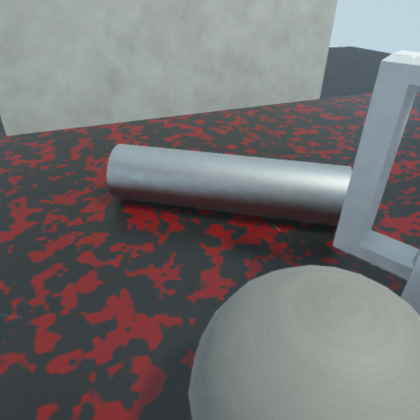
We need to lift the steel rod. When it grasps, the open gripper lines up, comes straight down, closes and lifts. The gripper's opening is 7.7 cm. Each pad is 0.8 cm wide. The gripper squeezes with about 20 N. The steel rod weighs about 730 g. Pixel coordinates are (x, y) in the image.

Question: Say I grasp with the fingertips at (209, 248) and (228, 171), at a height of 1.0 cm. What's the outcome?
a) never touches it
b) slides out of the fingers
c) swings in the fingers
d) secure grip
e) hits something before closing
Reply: d
